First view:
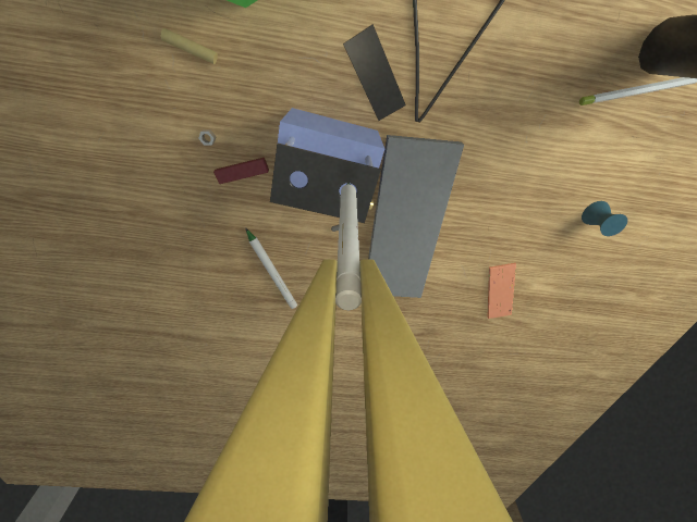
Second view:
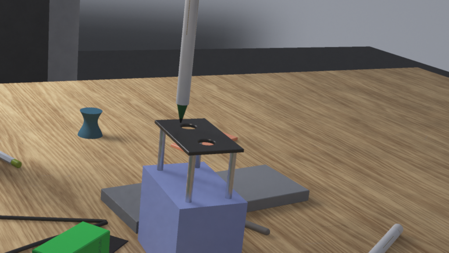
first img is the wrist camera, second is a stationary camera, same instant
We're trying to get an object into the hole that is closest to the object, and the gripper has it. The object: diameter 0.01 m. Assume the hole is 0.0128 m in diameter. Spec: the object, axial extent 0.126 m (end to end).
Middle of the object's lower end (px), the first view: (348, 183)
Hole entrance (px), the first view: (348, 191)
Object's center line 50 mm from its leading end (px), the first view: (348, 214)
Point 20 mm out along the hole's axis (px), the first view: (348, 203)
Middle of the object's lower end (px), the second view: (180, 122)
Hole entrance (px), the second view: (188, 126)
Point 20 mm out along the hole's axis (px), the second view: (190, 101)
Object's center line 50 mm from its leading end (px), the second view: (186, 59)
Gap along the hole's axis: 3.7 mm
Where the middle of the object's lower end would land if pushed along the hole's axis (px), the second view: (180, 127)
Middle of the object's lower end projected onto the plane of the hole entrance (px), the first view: (348, 181)

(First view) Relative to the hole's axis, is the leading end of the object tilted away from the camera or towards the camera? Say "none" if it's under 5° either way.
none

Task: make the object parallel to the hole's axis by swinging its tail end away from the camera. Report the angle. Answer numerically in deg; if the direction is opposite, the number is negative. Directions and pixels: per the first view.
0

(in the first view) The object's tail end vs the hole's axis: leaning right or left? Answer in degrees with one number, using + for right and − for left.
-1

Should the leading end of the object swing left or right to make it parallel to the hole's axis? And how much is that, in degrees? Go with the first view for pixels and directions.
Left, 1°

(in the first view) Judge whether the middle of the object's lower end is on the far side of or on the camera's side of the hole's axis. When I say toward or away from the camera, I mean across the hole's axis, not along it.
Camera's side
